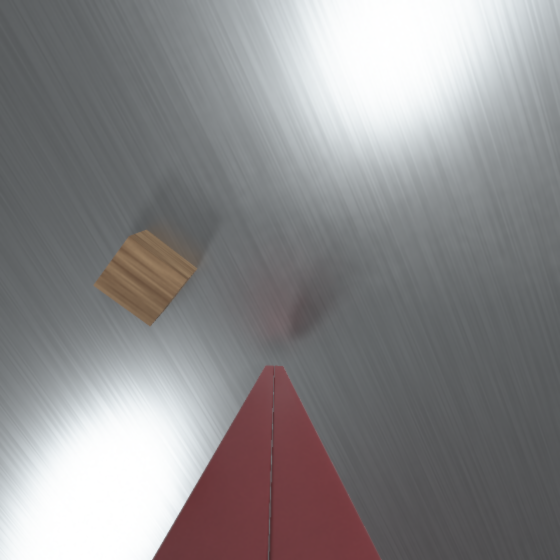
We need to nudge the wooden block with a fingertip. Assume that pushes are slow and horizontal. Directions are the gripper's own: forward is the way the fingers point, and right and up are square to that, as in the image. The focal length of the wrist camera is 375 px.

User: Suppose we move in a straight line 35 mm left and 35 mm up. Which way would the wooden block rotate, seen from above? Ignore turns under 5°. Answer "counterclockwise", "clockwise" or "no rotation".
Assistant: counterclockwise
